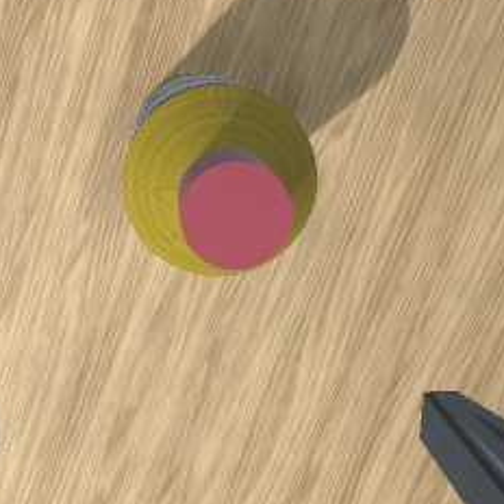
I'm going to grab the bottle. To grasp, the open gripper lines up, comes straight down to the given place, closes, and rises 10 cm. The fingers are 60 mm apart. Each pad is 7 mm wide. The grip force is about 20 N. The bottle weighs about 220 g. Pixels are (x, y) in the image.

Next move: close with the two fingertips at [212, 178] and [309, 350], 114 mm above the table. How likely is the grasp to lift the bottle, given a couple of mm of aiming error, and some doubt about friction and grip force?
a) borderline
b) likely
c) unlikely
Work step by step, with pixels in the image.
Way in: a finger hits the bottle at [232, 187].
Answer: c
